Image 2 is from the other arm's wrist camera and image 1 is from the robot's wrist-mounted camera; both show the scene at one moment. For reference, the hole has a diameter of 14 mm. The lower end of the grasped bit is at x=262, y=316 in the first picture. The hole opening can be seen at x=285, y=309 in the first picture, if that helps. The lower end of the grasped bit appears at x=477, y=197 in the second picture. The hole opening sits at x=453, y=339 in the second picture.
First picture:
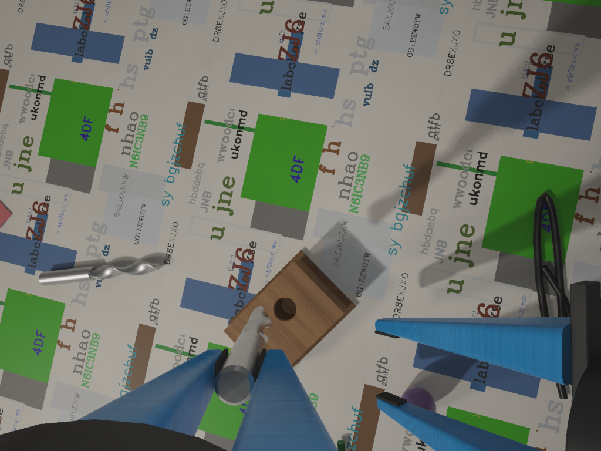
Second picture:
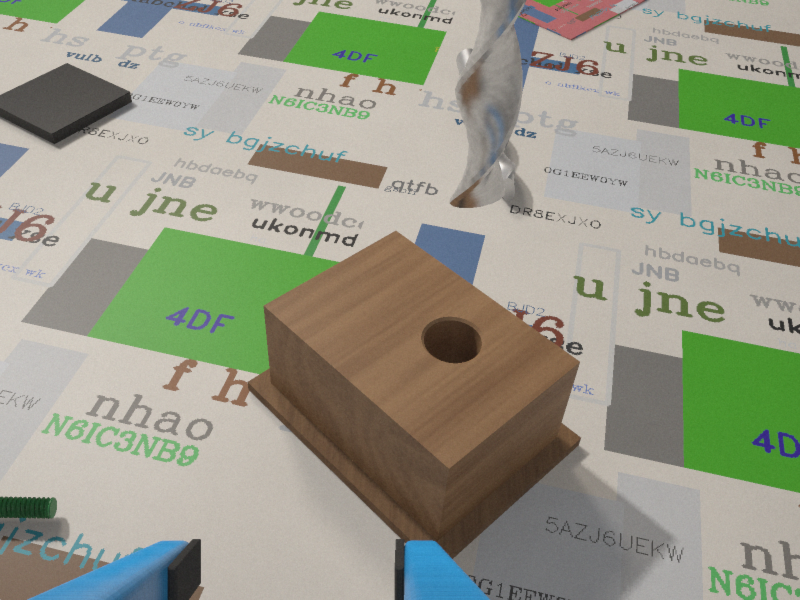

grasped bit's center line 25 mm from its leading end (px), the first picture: x=257, y=328
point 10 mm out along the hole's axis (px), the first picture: x=281, y=311
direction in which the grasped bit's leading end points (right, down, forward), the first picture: [0.00, 0.00, 1.00]
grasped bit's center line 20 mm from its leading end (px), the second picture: x=485, y=123
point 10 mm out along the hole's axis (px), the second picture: x=457, y=309
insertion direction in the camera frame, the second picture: [-0.05, 0.71, 0.70]
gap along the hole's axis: 38.9 mm
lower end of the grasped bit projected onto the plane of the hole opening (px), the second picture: x=458, y=325
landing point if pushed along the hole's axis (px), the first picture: x=277, y=306
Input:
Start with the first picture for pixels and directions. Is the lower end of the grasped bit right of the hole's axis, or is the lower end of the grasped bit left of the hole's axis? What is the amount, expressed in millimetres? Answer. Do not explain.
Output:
4.7 mm left
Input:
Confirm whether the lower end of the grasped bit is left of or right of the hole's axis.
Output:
left
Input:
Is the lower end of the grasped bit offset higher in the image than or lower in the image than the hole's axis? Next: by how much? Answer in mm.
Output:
1.5 mm higher
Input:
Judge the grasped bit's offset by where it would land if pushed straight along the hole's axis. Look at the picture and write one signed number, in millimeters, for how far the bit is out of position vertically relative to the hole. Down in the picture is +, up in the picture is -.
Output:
-1.5 mm
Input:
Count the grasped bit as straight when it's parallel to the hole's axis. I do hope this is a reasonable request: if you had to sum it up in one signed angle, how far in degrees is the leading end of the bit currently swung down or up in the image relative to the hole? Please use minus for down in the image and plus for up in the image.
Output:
+3°
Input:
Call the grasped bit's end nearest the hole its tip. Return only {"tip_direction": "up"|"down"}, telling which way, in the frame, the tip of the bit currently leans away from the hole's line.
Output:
{"tip_direction": "up"}
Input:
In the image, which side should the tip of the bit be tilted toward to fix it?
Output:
Right
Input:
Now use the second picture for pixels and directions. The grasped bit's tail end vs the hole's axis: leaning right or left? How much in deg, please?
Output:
1° left
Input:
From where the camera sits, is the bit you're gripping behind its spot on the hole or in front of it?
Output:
Behind
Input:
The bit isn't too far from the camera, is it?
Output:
Yes, it is.
